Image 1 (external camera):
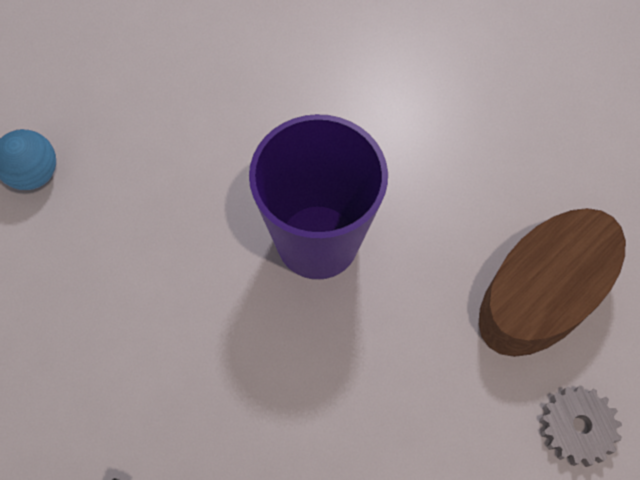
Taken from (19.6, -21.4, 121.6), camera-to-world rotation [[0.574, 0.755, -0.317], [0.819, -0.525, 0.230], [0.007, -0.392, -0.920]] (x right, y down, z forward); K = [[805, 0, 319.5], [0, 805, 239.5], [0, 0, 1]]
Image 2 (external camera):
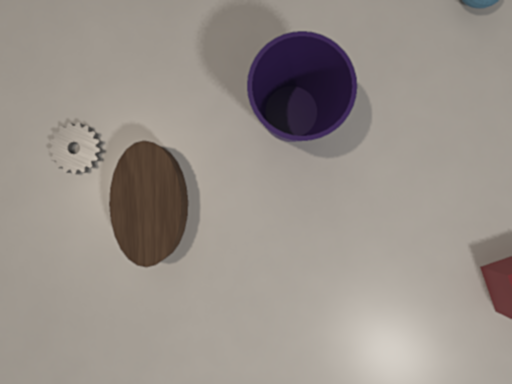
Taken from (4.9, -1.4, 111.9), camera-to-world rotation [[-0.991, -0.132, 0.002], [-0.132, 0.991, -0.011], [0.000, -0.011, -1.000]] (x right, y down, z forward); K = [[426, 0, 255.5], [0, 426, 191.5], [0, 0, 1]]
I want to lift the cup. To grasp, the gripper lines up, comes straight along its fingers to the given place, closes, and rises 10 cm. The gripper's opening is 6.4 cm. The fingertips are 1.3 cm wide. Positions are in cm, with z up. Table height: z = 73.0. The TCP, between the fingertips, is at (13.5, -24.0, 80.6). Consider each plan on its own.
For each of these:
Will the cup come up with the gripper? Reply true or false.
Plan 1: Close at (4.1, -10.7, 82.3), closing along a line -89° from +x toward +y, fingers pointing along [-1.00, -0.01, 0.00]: false
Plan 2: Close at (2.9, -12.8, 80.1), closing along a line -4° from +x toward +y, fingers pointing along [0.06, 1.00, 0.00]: false
